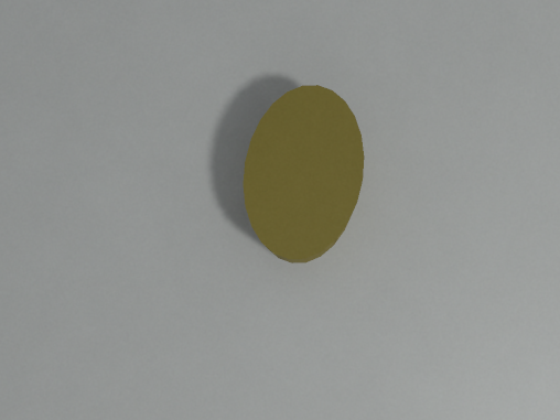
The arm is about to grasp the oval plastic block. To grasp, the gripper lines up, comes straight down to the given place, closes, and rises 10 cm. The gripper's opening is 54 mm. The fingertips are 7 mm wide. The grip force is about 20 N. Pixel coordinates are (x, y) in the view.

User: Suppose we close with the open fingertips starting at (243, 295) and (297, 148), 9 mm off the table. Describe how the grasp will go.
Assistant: A finger hits the oval plastic block on the way in.
